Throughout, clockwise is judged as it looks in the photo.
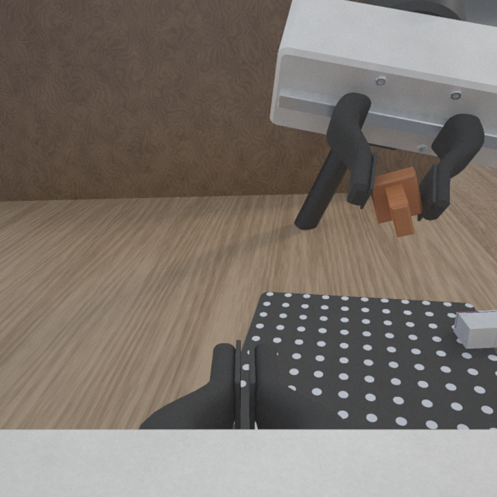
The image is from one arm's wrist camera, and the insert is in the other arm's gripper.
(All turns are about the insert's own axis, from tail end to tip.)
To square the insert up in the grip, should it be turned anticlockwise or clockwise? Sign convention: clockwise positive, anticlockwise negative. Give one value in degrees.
+29

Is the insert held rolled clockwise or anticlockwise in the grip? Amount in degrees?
anticlockwise, 29°
